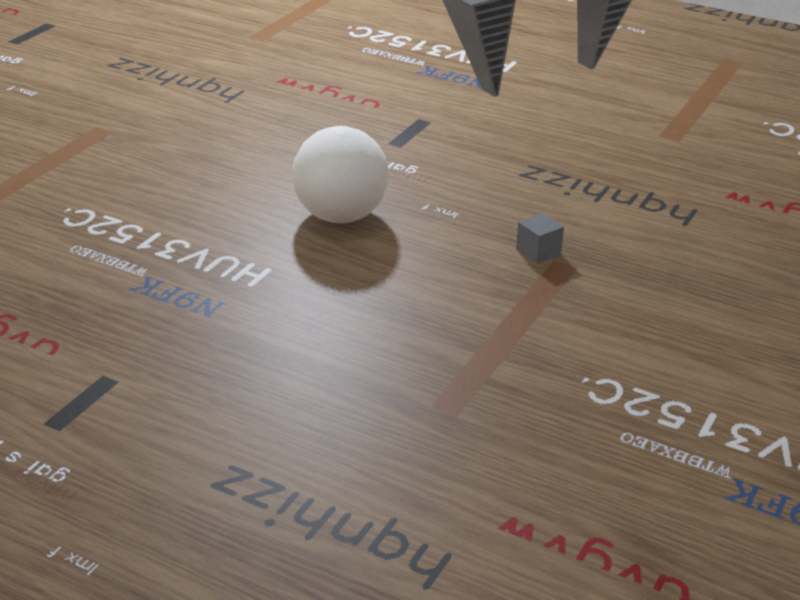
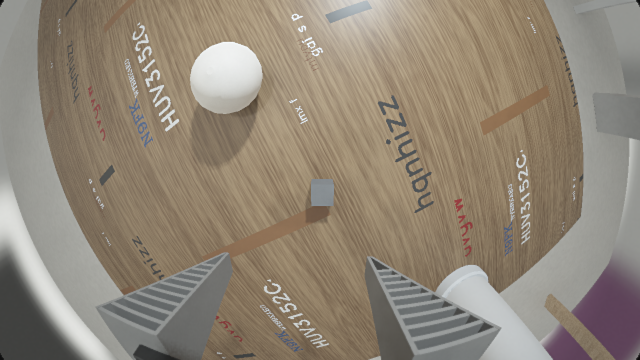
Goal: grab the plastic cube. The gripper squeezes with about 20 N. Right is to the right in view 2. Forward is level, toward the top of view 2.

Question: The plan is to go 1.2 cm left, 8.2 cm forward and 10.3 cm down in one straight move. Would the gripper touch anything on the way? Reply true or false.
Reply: true
